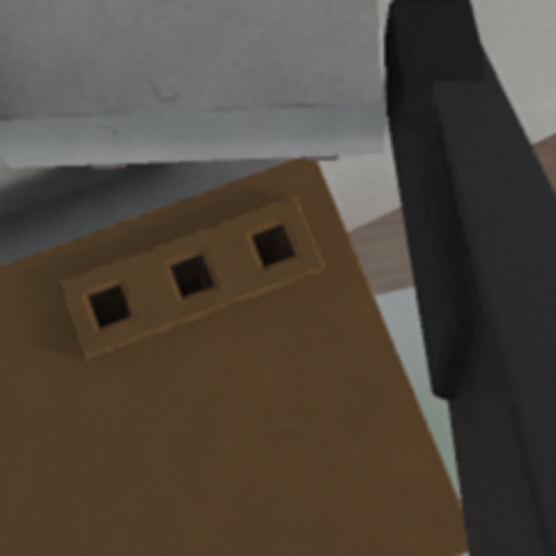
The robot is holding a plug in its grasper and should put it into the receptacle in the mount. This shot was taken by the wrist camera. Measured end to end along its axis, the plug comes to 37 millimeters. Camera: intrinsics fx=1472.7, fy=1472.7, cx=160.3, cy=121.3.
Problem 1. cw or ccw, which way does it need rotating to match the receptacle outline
ccw
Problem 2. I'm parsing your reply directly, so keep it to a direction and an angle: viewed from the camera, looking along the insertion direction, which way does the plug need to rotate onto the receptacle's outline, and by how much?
counterclockwise 20°
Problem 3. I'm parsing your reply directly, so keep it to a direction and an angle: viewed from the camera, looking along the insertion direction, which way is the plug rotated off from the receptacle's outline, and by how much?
clockwise 20°
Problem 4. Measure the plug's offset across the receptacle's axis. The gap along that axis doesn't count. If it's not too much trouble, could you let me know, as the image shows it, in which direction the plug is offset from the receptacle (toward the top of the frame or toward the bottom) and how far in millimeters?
Toward the top of the frame, 7 mm
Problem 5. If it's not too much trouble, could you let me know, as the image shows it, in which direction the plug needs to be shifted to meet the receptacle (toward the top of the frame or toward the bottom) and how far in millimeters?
Toward the bottom of the frame, 7 mm
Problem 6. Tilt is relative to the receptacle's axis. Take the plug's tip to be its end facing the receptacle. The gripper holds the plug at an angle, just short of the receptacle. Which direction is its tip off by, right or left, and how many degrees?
Right, 8 degrees
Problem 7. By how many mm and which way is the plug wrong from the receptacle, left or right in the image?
2 mm right
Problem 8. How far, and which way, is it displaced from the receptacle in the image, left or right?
2 mm right
